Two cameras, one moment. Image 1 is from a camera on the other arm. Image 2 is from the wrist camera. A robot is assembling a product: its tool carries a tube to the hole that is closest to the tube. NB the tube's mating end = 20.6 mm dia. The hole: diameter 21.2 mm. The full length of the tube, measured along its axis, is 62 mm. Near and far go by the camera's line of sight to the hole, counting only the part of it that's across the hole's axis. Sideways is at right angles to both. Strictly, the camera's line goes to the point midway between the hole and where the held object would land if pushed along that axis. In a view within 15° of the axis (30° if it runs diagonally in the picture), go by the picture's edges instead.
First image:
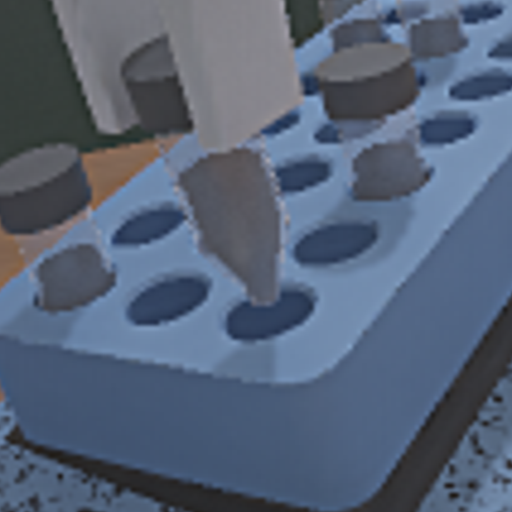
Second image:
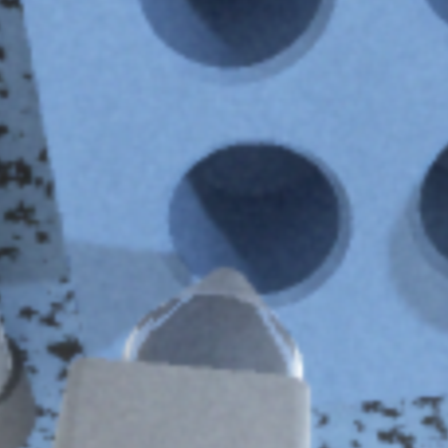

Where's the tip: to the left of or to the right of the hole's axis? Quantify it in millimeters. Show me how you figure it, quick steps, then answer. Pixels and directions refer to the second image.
Tip at (226, 286), hole at (253, 227)
Gap along the axis ≈ 5.7 mm
Pushed straight in, it lands at (227, 262)
Its miss has a component of 24.4 px to the left
Scale that way ≈ 8.1 px/mm
Offset = 24.4 / 8.1 = 3.0 mm
=> left, 3.0 mm
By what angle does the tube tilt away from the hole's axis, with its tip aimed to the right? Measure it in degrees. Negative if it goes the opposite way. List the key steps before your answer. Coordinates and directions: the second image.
Tip at (226, 286)
10 mm back along its center line: (218, 330)
If it were straight, that would be at (223, 330)
The difference has a component of 5.0 px to the left
At about 8.51 px/mm, that's 5.0 / 8.51 = 0.6 mm
Its tail end leans asin(0.6 / 10) = 3° that way, so its tip points to the right
=> 3
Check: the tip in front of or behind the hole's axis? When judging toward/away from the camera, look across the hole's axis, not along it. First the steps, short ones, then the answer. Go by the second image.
The second image: tip at (226, 286), hole at (253, 227)
The first image: tip at (268, 300), hole at (266, 309)
Let g be the gap along the axis, d the offset away from the second image's camera, and s the offset to the right in the second image
s ≈ -3.0 mm
In the second image it looks 7.1 mm out along the axis: 0.49 g + 0.87 d + 0.01 s = 7.1
In the first image it looks 1.9 mm out along the axis: 0.86 g - 0.39 d + 0.33 s = 1.9
Solving: g = 5.6 mm, d = 5.0 mm
=> behind
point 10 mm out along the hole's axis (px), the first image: (255, 273)
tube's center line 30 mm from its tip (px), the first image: (226, 186)
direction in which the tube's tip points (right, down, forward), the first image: [0.15, 0.80, 0.58]
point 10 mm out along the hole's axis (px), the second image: (251, 269)
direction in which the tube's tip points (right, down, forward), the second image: [0.15, -0.65, 0.75]
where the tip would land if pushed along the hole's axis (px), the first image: (274, 321)
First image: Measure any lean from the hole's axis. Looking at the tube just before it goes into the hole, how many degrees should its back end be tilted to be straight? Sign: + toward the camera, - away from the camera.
-2°
